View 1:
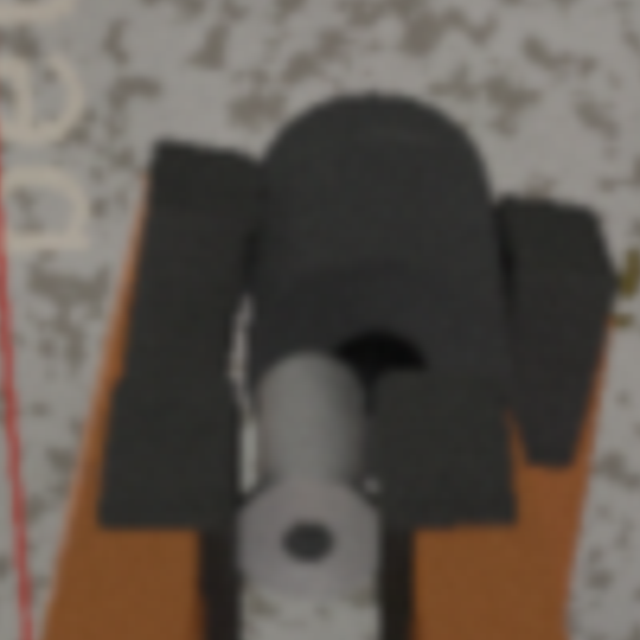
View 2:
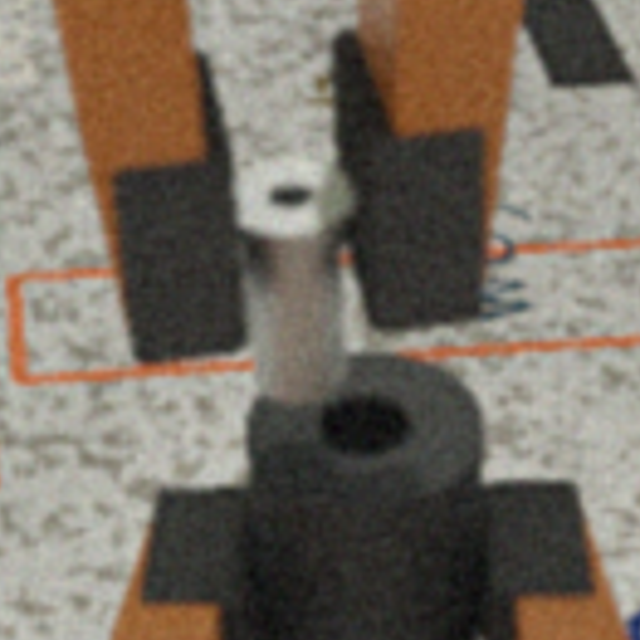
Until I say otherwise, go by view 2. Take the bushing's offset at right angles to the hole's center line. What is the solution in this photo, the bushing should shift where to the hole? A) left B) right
B
